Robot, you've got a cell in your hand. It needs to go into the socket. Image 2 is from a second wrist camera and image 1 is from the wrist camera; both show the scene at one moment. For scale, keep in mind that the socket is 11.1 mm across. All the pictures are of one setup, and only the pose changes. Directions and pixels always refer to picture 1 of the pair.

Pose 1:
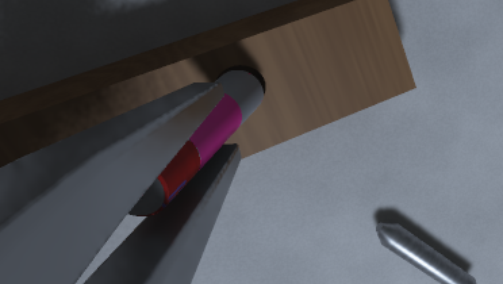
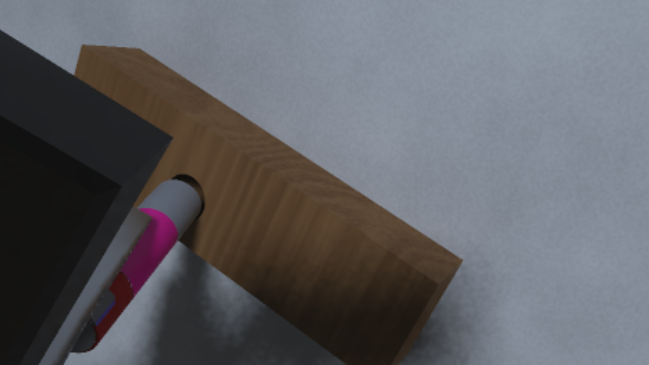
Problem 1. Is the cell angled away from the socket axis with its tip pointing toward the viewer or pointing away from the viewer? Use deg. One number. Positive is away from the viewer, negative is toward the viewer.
+1
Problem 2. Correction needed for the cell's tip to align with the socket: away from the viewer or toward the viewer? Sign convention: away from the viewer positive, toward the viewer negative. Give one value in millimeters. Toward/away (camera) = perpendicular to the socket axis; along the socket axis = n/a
0
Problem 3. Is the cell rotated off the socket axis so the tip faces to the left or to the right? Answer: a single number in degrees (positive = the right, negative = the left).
+24

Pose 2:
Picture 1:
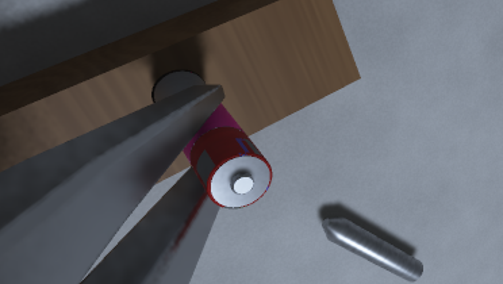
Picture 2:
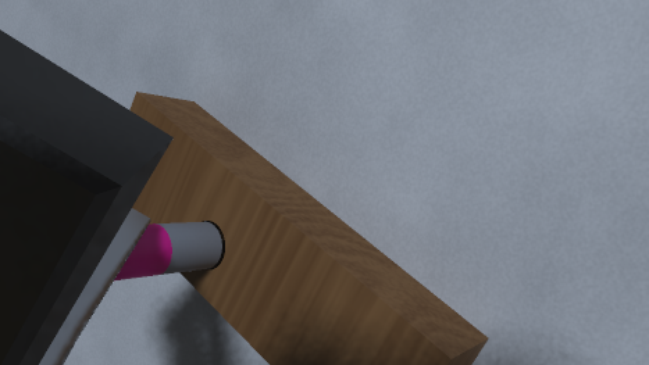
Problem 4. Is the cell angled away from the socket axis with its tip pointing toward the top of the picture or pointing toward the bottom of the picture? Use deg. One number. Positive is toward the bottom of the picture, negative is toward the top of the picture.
0
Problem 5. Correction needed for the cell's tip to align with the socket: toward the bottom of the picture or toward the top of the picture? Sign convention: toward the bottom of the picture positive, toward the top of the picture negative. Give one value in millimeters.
0
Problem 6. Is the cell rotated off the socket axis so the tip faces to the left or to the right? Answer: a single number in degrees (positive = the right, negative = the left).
0
